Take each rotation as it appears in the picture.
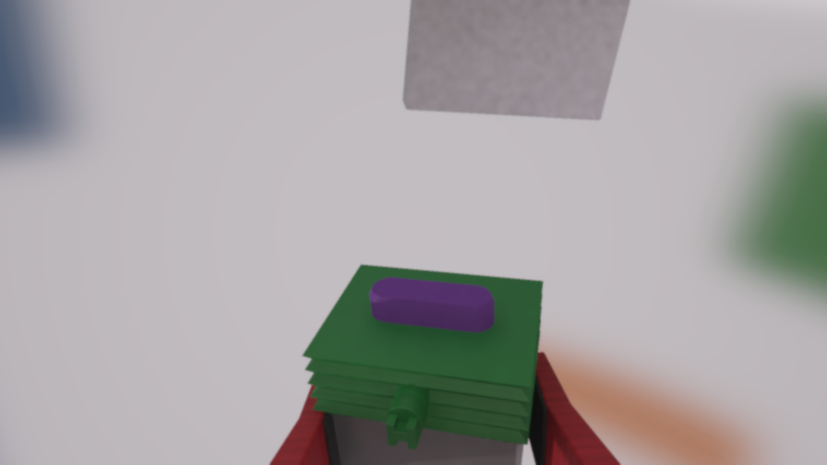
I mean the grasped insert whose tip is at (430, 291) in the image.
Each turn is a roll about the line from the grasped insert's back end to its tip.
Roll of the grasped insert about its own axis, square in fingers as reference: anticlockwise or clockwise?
clockwise
